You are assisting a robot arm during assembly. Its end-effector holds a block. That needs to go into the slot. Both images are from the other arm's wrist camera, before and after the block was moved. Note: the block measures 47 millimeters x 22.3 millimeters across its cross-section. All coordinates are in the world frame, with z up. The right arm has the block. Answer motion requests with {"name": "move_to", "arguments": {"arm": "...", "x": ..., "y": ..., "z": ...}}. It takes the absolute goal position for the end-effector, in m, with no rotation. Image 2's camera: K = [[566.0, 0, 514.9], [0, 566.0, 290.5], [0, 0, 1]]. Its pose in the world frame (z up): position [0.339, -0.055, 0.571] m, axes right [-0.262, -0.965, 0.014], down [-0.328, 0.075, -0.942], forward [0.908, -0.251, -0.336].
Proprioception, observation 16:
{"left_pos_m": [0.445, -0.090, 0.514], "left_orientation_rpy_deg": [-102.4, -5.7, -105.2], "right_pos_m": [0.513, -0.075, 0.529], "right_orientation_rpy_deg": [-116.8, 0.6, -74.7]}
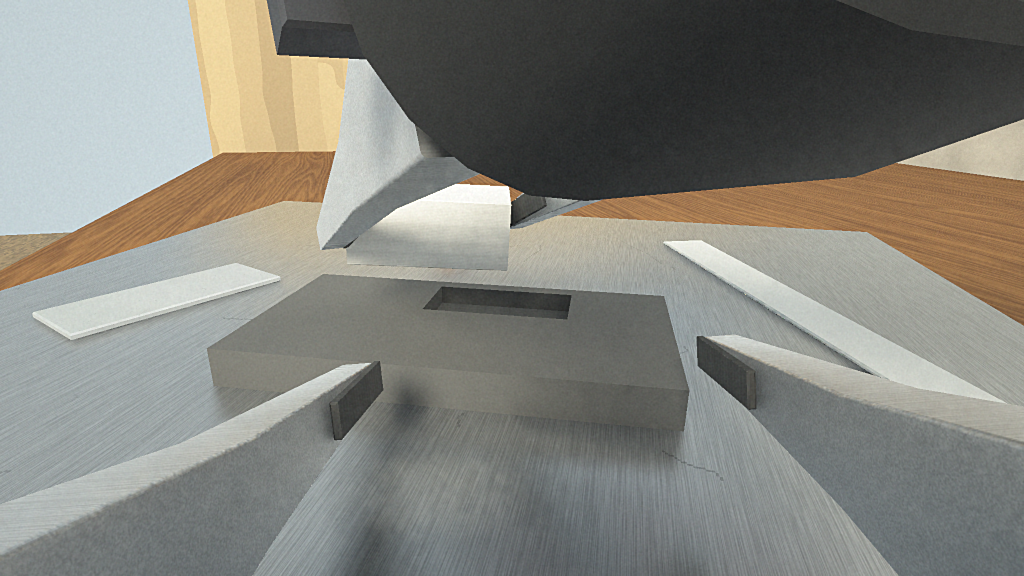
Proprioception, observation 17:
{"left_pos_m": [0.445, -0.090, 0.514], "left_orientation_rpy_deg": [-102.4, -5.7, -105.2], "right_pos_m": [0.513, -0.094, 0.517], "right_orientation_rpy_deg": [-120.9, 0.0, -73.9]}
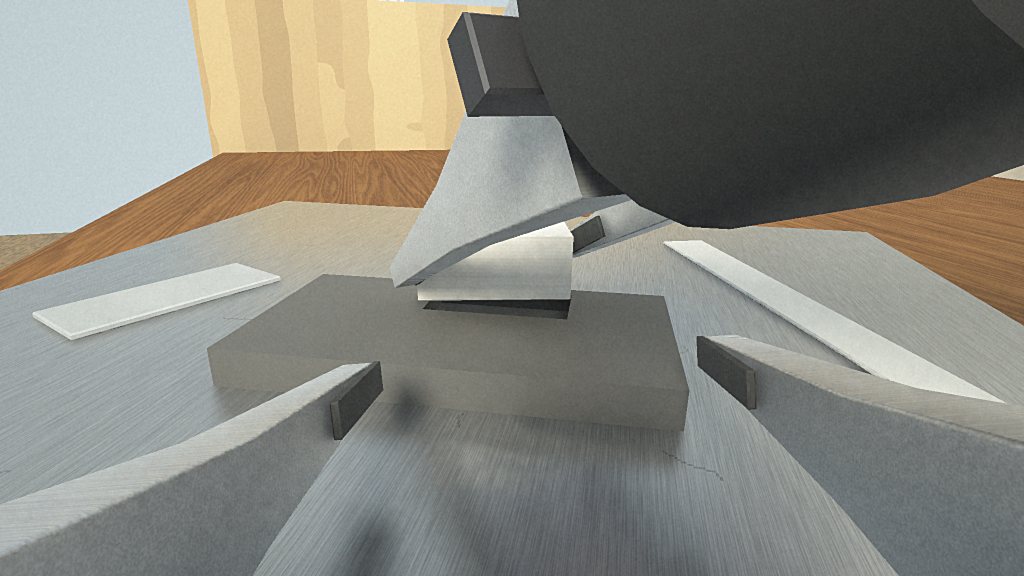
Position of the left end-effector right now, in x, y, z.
[0.445, -0.090, 0.514]
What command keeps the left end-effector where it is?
{"name": "move_to", "arguments": {"arm": "left", "x": 0.445, "y": -0.090, "z": 0.514}}
